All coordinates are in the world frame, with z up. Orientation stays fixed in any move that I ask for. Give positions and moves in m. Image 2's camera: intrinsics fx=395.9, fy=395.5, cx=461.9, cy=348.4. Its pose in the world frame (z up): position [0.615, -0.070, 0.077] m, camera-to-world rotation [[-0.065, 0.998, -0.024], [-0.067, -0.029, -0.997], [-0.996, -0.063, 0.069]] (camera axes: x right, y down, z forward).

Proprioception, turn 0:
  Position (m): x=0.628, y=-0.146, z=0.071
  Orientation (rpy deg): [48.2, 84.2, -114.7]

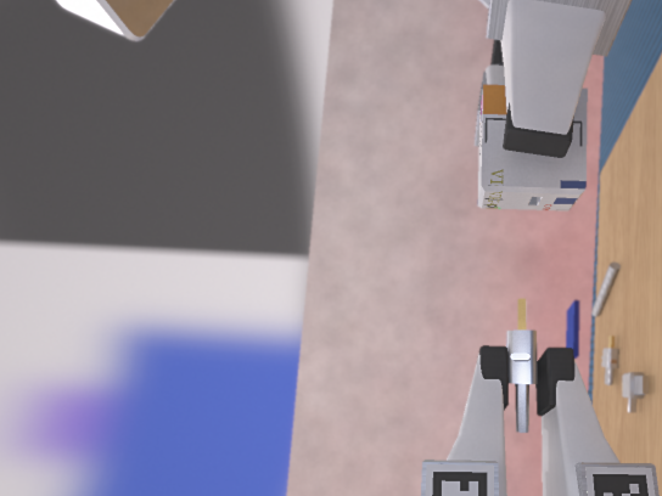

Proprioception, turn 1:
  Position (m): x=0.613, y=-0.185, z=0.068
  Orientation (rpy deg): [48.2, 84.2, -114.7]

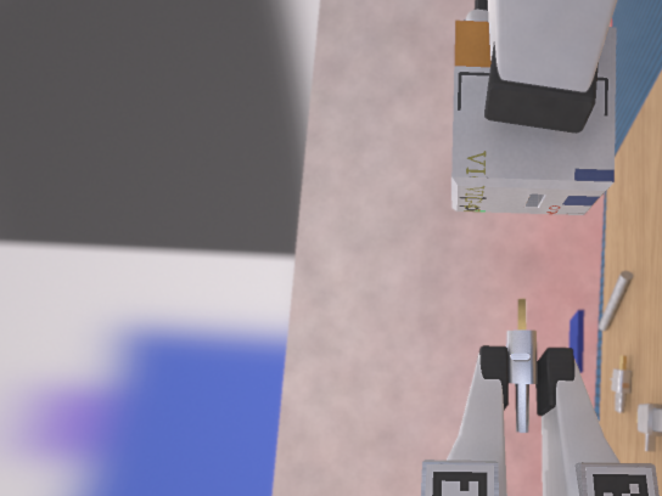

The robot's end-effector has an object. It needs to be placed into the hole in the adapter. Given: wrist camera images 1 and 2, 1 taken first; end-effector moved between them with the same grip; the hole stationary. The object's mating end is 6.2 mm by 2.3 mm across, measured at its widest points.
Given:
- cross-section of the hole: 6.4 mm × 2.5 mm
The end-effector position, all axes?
x=0.613, y=-0.185, z=0.068
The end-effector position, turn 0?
x=0.628, y=-0.146, z=0.071
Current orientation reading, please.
[48.2, 84.2, -114.7]
